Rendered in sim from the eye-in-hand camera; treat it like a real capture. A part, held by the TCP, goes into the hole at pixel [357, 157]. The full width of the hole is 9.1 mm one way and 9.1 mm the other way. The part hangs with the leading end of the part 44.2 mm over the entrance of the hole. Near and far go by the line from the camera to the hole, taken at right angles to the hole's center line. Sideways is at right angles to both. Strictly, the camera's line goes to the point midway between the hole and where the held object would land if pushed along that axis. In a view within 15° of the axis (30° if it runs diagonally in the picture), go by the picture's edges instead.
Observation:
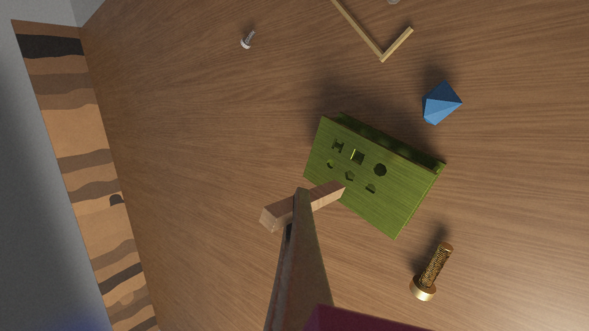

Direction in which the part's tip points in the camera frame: [0.62, -0.15, 0.77]
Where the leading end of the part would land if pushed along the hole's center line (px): (367, 171)
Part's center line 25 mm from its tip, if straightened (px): (315, 201)
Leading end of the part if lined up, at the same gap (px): (326, 171)

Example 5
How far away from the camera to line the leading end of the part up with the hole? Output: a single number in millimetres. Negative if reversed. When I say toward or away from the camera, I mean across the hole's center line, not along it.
+1.2

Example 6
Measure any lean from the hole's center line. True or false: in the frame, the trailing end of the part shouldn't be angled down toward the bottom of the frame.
False

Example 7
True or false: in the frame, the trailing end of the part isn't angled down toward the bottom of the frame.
True

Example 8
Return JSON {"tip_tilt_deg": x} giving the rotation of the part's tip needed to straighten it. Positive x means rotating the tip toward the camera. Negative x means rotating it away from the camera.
{"tip_tilt_deg": 5}

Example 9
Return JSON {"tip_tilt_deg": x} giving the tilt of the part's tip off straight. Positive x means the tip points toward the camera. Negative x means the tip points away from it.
{"tip_tilt_deg": -5}
